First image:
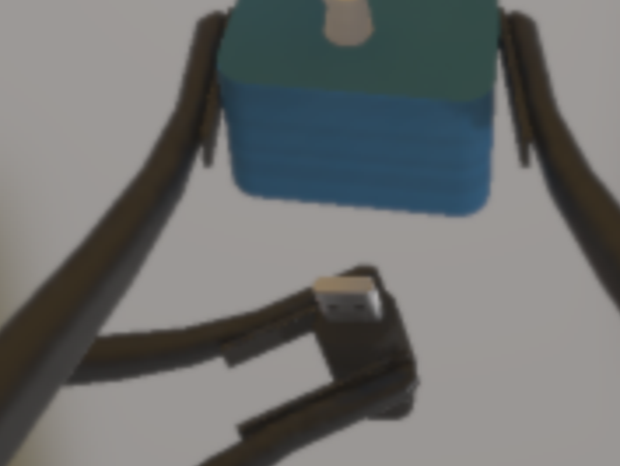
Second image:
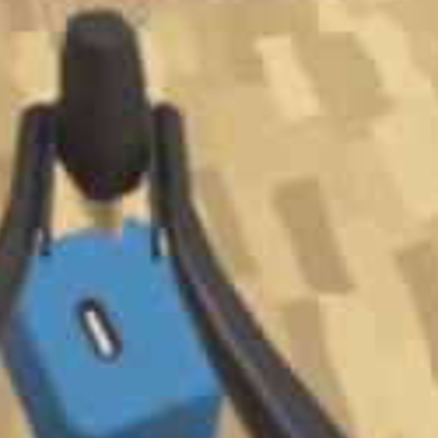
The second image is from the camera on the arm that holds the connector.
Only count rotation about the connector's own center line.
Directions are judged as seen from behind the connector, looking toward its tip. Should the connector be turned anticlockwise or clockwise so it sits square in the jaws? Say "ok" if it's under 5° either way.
Clockwise
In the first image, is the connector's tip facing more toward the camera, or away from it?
Toward
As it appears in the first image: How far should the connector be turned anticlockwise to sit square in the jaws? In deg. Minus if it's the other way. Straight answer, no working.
26
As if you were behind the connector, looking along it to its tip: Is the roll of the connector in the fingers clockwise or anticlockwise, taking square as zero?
Anticlockwise
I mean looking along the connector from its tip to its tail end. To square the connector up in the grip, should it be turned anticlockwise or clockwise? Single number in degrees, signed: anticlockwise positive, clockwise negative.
26
